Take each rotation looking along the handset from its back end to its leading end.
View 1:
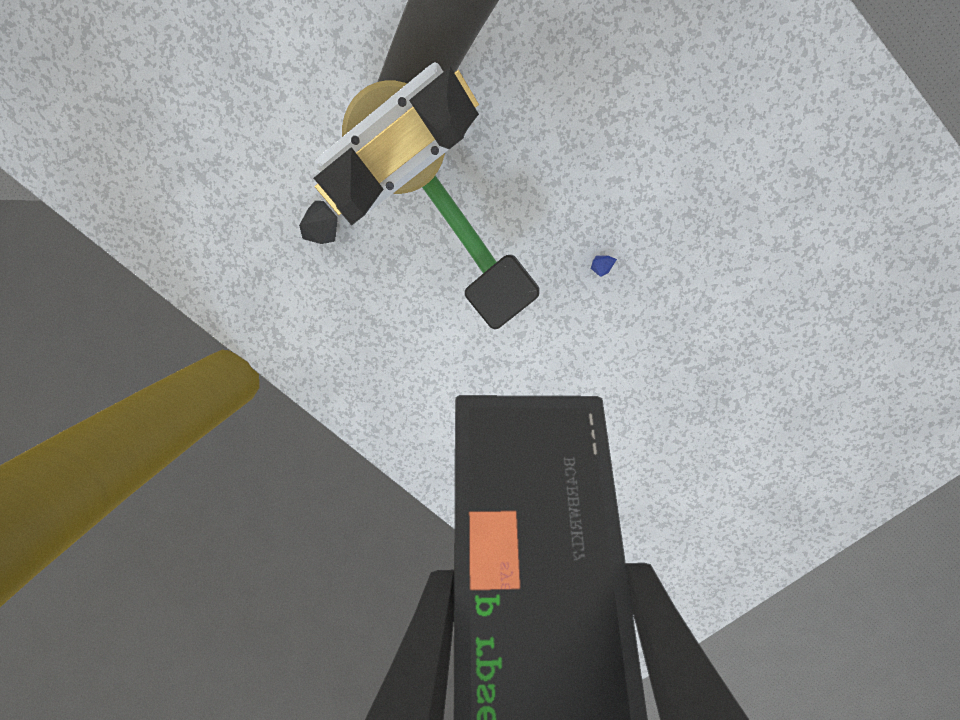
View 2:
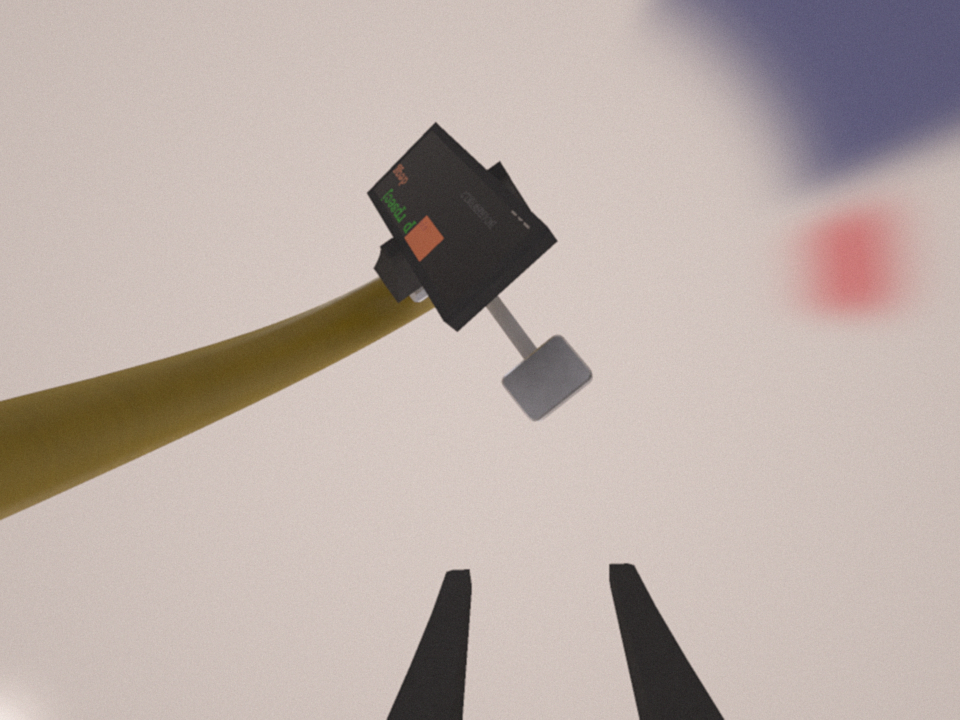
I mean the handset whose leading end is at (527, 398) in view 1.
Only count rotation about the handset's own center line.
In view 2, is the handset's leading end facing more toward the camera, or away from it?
toward
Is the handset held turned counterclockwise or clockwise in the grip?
clockwise
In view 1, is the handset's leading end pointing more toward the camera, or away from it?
away
